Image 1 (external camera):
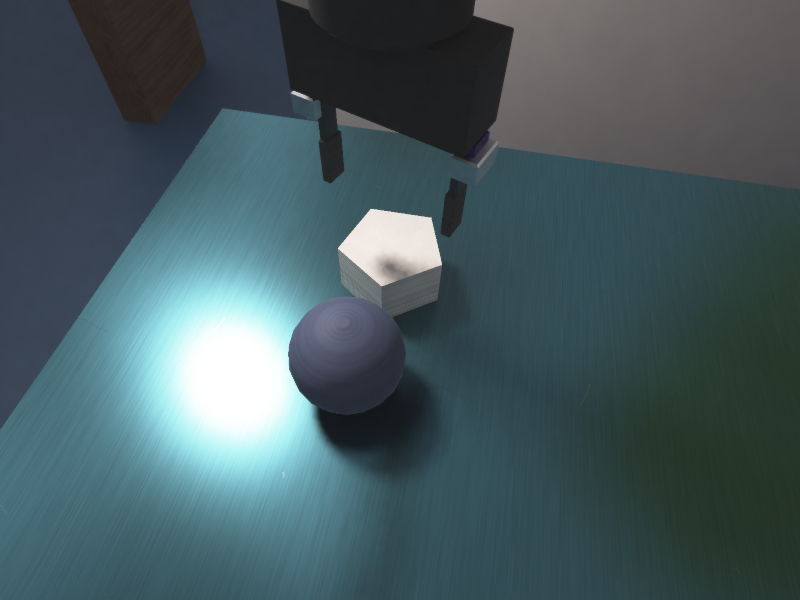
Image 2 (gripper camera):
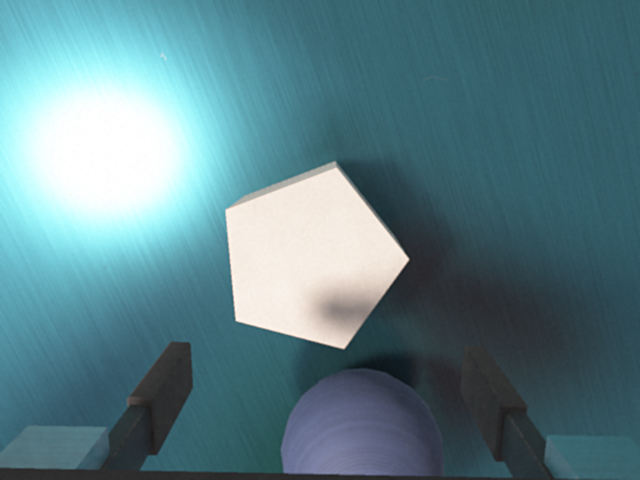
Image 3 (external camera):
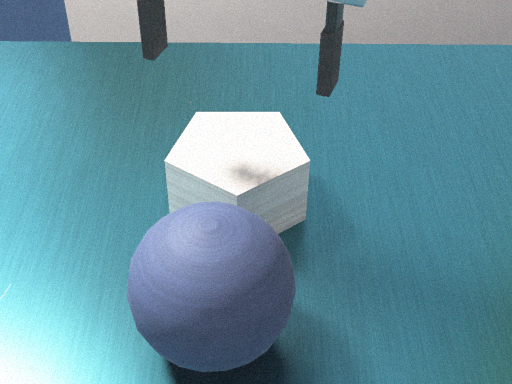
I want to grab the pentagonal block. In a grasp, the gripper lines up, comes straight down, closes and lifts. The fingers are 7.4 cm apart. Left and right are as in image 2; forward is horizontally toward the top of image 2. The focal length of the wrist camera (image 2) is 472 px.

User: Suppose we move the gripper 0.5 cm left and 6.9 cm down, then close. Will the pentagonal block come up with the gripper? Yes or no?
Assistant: Yes

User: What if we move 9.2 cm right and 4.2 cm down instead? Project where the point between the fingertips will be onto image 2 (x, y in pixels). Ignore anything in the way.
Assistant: (584, 313)
